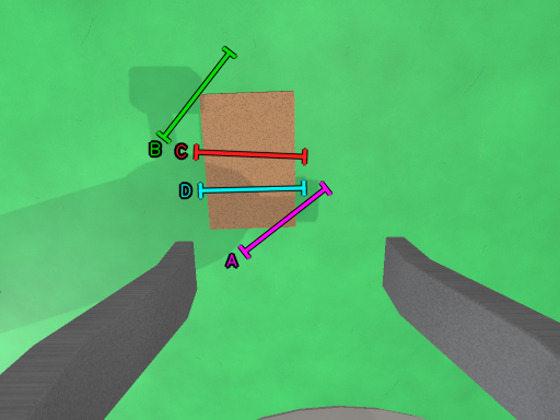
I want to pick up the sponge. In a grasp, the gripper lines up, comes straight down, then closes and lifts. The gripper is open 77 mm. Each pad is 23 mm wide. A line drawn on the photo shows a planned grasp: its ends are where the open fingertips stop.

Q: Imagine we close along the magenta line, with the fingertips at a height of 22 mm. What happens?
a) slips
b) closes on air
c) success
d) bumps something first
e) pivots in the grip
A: a
